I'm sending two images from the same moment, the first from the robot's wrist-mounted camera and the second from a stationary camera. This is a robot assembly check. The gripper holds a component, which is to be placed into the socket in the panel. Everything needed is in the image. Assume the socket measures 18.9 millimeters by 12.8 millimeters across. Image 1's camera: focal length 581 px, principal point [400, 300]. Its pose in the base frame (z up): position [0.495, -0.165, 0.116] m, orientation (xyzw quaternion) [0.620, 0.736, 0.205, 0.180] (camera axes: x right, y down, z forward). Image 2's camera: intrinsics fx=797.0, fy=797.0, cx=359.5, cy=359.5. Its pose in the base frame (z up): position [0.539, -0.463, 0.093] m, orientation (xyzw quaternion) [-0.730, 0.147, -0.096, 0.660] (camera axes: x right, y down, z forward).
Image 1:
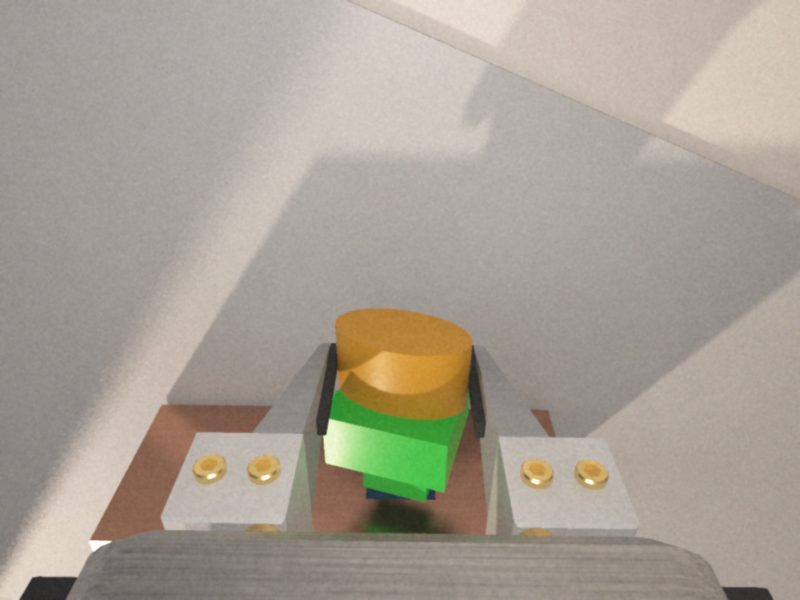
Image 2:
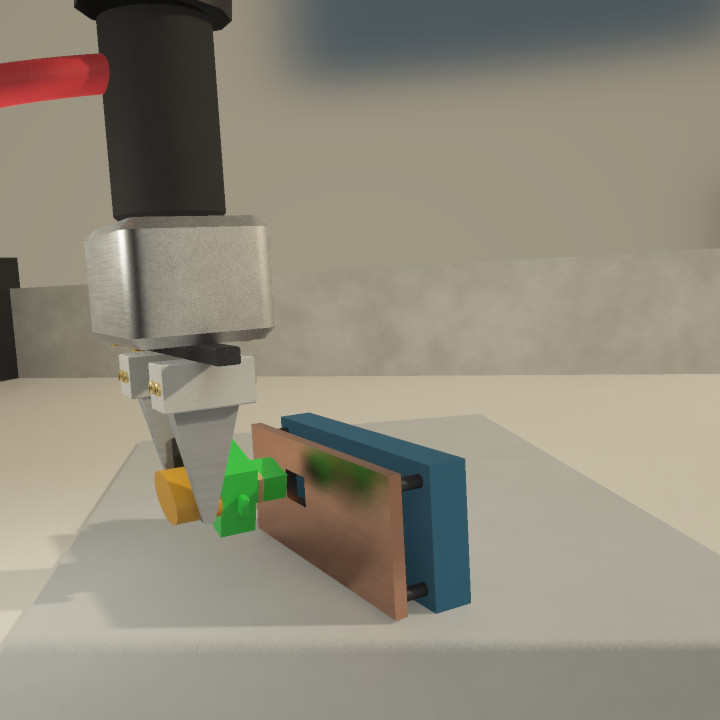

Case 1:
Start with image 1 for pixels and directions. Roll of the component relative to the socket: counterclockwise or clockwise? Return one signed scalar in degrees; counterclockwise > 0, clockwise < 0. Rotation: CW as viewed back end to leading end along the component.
-16.6
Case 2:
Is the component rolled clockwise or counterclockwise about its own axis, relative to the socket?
Clockwise
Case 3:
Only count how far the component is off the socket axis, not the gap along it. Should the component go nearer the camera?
No
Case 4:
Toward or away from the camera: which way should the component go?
Away from the camera
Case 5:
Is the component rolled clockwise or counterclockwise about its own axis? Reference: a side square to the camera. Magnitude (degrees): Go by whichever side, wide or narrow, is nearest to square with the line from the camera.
16.5 degrees clockwise
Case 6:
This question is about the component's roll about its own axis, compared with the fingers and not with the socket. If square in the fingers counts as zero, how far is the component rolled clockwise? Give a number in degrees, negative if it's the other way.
16.6
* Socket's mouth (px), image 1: [401, 480]
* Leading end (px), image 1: [400, 480]
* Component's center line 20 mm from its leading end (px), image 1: [401, 423]
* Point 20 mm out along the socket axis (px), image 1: [401, 427]
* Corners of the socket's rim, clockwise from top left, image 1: [368, 462], [433, 463], [435, 499], [365, 498]
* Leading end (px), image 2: [278, 476]
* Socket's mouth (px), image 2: [295, 487]
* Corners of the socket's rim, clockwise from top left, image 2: [285, 468], [304, 477], [306, 507], [287, 497]
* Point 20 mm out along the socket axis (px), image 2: [251, 496]
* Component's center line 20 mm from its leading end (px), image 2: [233, 485]
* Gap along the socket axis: 7.2 mm
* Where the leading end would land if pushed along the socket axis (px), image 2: [294, 473]
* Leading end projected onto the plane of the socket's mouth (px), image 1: [400, 498]
